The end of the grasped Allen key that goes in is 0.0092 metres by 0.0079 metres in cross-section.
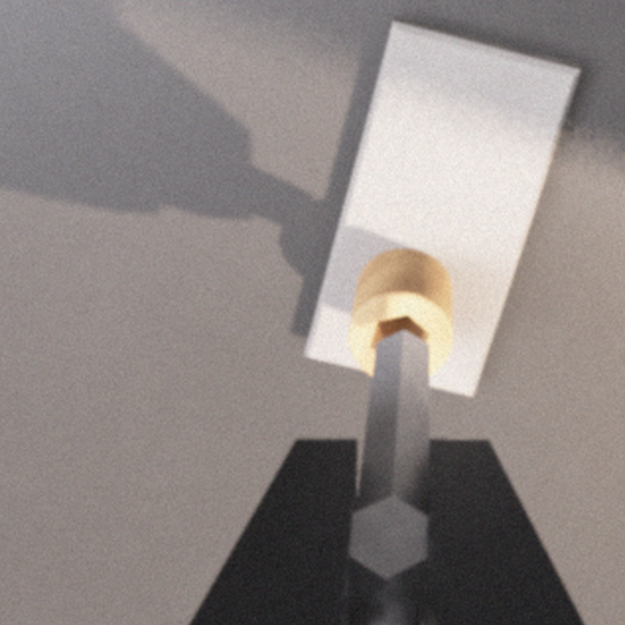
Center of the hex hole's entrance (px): (400, 340)
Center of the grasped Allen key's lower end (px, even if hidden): (402, 354)
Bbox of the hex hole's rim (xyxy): [371, 315, 429, 365]
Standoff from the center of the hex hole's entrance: 7 mm
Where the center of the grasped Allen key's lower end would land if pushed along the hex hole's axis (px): (405, 319)
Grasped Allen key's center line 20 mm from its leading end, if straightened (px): (392, 476)

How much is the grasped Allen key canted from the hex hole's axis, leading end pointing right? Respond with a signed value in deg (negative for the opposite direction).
-1

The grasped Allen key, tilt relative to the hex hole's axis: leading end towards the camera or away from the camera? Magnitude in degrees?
2 degrees away

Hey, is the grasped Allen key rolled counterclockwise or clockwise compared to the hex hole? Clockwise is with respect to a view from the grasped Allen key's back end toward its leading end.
Counterclockwise

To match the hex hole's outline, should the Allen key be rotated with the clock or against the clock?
with

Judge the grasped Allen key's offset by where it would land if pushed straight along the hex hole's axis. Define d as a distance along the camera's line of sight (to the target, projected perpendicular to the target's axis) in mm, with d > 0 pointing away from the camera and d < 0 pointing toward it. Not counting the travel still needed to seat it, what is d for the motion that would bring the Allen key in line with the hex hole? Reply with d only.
4

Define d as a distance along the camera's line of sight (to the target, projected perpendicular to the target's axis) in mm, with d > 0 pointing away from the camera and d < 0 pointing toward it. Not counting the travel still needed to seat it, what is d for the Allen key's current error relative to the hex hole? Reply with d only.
-4

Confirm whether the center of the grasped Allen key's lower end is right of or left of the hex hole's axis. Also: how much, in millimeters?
1 mm right

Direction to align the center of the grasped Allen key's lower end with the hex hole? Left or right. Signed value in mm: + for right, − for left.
-1
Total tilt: 2 degrees
